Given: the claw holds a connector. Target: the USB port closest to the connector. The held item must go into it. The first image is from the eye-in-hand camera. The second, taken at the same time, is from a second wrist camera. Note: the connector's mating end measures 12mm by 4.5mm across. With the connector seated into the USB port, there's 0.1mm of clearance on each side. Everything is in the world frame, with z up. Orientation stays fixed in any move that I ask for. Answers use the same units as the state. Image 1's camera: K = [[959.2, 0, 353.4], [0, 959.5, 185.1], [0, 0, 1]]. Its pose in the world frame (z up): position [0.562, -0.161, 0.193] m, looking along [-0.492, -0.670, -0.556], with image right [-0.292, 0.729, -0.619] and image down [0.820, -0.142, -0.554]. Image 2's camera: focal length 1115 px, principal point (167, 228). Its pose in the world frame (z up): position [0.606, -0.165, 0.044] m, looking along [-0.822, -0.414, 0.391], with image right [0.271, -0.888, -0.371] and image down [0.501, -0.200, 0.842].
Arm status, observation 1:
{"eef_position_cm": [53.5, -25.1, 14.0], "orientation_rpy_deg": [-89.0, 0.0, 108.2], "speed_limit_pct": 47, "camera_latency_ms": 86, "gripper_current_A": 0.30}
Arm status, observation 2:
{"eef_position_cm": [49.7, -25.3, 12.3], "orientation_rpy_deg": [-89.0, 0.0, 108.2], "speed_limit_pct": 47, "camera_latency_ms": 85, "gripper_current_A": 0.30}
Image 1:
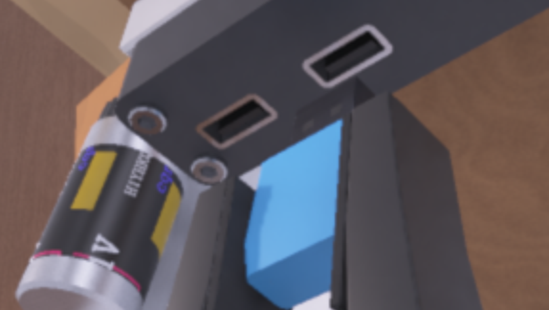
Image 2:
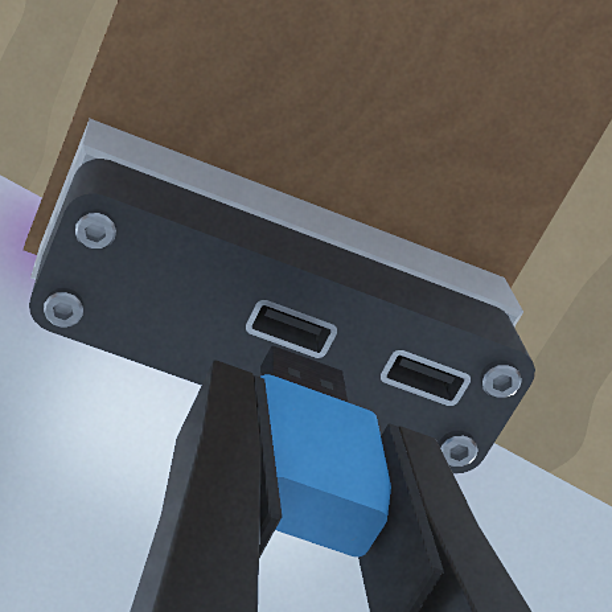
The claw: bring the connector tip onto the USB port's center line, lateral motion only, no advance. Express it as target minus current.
[0.0, 0.1, -0.1]
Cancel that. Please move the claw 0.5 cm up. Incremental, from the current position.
[0.0, 0.0, 0.5]
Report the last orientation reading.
[-89.0, 0.0, 108.2]
